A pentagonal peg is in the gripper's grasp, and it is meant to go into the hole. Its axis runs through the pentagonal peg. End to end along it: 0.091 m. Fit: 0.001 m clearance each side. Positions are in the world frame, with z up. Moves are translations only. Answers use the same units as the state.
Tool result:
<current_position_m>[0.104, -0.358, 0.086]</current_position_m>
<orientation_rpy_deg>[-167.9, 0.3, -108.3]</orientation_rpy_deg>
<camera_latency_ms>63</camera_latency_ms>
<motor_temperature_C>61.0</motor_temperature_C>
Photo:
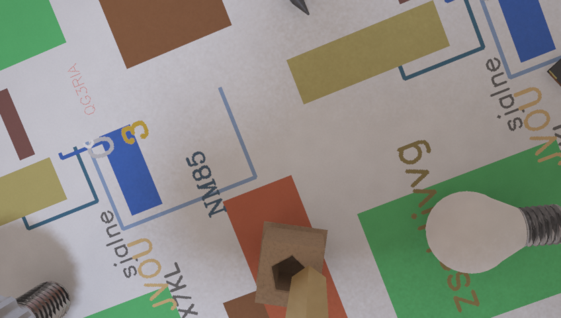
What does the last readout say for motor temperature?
61.0 C
